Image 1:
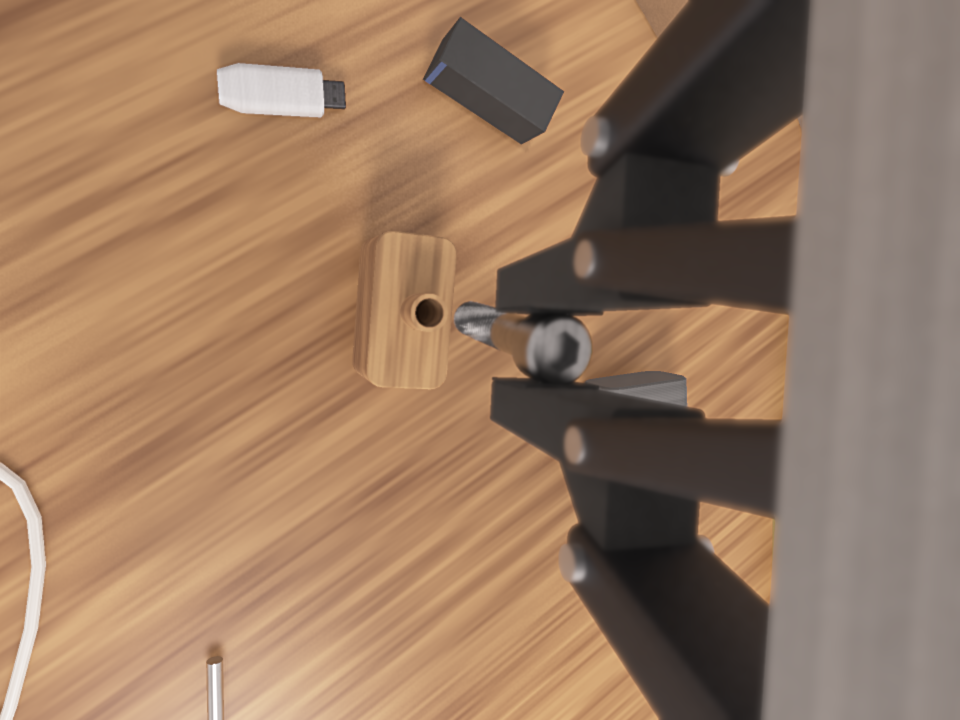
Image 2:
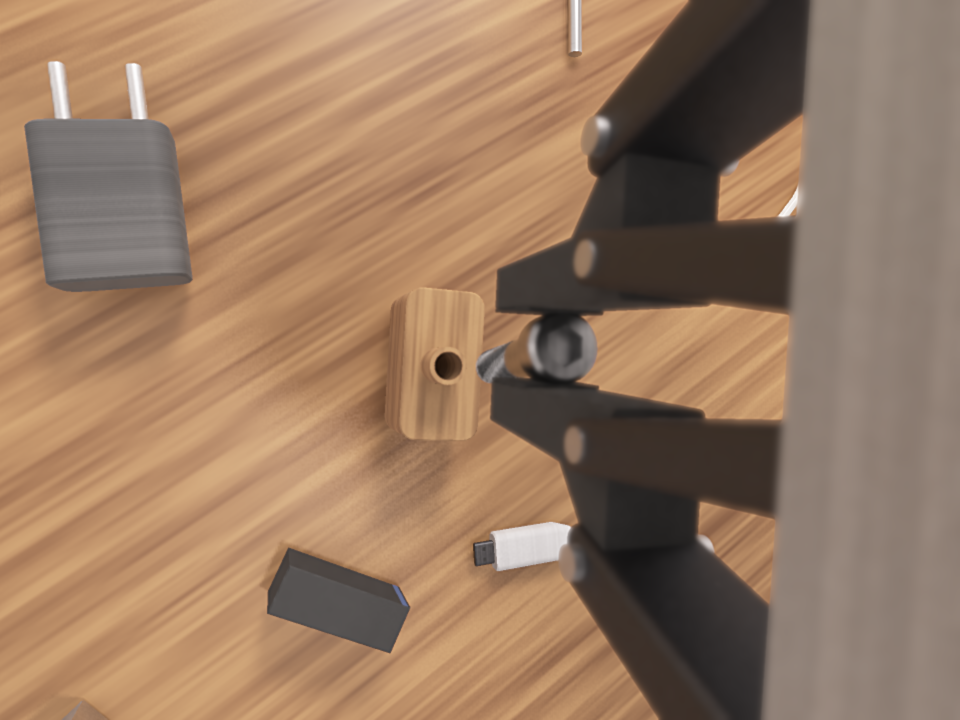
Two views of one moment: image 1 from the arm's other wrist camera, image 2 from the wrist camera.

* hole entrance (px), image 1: (429, 312)
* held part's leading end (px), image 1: (469, 318)
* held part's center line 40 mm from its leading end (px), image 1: (552, 348)
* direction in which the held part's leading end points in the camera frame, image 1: [-0.38, -0.20, 0.90]
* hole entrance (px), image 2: (448, 365)
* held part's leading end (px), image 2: (491, 366)
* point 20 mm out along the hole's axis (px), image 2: (468, 366)
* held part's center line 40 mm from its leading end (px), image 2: (557, 348)
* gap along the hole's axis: 36.7 mm
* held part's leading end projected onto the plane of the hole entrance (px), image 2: (450, 365)
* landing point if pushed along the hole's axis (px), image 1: (427, 313)
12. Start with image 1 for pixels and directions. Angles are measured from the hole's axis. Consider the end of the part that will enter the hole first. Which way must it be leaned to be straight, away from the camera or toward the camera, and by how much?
Away from the camera, 3°
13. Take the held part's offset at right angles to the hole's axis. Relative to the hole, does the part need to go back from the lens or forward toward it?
Back from the lens, 0.7 mm.
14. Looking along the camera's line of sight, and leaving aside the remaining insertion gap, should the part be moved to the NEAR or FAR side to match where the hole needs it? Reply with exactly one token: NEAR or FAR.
FAR
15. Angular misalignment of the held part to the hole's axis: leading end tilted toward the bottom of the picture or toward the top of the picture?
up
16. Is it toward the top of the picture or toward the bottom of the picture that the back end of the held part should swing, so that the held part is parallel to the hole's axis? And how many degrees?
up, 5 deg
